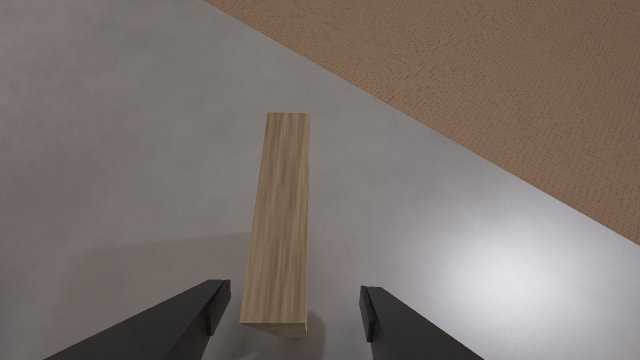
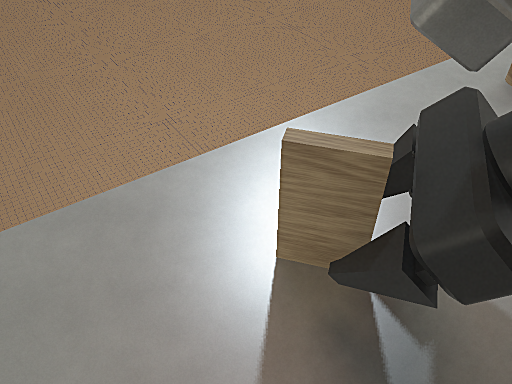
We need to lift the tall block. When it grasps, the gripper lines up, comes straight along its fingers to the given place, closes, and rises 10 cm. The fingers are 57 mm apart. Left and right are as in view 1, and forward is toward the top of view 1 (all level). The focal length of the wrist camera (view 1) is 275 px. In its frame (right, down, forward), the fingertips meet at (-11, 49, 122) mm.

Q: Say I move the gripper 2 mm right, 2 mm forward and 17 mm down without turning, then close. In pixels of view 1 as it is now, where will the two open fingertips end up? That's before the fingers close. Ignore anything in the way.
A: (244, 289) and (357, 295)

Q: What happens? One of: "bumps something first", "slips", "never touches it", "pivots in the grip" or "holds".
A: holds
